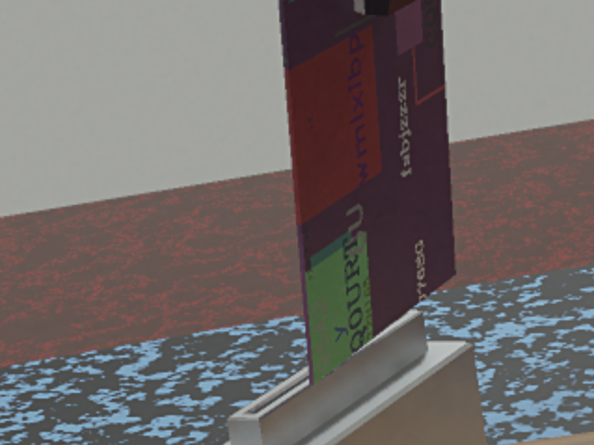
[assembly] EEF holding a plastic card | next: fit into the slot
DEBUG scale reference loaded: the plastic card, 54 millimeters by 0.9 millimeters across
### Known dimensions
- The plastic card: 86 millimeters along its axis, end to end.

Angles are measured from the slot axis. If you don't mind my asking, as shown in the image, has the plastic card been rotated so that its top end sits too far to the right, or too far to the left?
Its top end sits 4° too far to the right.
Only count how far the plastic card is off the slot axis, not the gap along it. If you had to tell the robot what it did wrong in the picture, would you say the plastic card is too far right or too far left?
I'd say it's too far right.
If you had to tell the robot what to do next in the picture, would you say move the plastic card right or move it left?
I'd say move it left.
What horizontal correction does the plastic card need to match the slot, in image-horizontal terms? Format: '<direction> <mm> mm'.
left 10.7 mm
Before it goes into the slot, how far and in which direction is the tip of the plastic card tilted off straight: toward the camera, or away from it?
6° away from the camera
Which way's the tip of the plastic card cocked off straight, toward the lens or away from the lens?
Away
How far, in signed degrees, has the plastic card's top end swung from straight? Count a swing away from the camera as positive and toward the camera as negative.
-6°
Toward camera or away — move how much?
4.5 mm toward the camera.
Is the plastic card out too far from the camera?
Yes
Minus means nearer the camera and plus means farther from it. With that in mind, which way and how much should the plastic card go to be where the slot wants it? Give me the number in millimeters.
-4.5 mm
